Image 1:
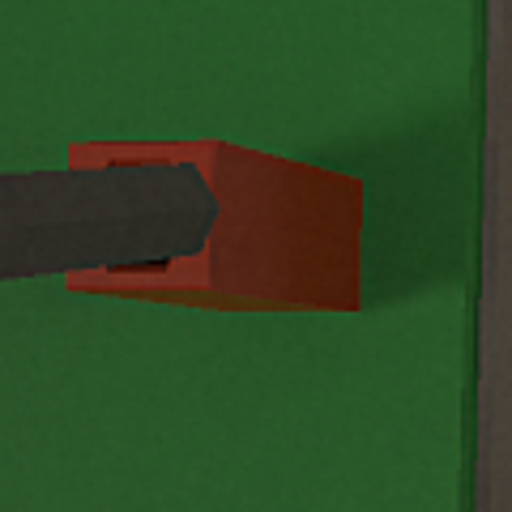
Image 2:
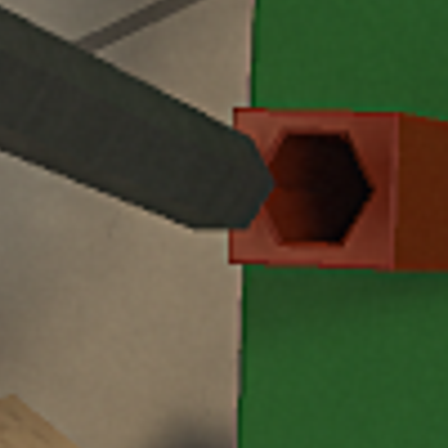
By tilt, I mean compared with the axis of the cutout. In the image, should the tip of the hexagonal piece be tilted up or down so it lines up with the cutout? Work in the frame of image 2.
up
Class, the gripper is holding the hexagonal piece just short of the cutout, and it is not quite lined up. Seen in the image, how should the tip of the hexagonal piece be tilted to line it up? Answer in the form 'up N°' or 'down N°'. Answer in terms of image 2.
up 8°
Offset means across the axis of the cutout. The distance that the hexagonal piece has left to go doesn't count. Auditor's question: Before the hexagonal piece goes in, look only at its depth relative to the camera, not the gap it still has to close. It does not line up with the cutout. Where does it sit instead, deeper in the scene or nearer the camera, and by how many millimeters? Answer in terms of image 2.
Deeper in the scene, 6 mm
